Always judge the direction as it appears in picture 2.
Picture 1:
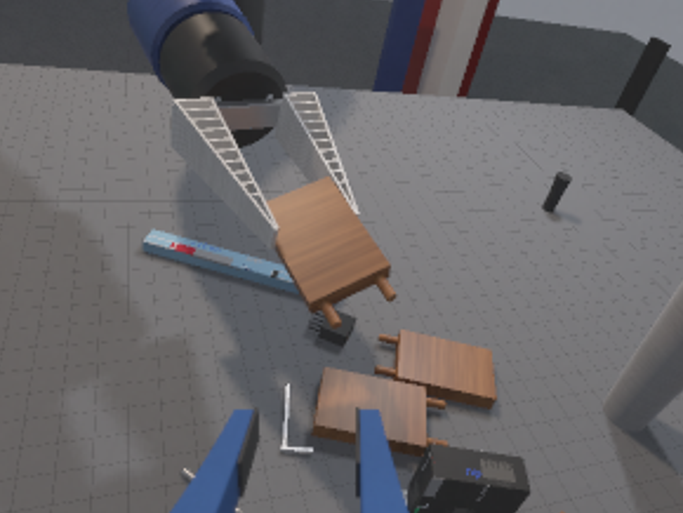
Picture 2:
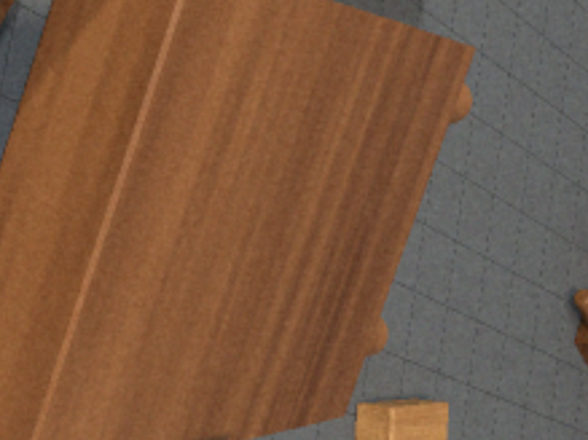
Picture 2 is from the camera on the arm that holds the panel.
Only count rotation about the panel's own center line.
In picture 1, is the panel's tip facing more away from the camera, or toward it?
Toward

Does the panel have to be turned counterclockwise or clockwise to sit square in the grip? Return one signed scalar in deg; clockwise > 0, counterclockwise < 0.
-19
